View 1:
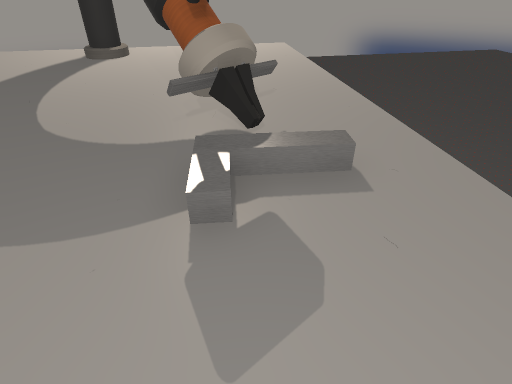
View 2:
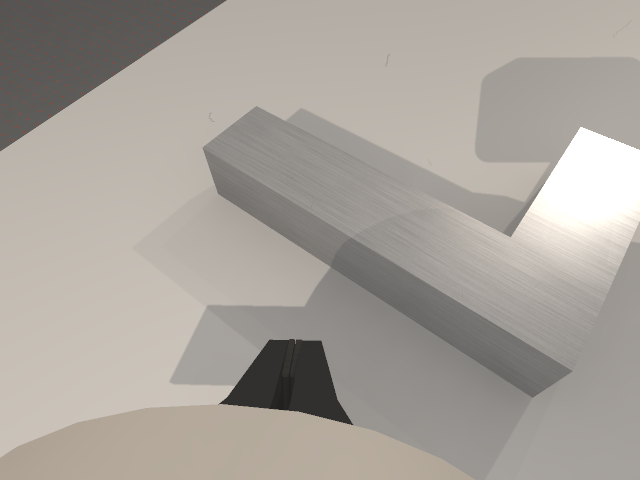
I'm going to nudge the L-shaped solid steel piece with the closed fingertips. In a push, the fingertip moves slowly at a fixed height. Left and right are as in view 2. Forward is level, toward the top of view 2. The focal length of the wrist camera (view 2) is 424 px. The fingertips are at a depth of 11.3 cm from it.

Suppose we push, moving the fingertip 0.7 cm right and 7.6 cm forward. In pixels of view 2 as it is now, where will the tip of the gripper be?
[321, 162]

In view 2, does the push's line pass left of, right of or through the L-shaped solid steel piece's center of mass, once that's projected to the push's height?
Left of it

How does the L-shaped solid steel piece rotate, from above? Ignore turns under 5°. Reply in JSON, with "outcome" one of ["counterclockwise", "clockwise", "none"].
{"outcome": "clockwise"}

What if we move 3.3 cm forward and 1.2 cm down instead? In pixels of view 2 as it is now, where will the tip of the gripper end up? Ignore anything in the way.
[301, 280]
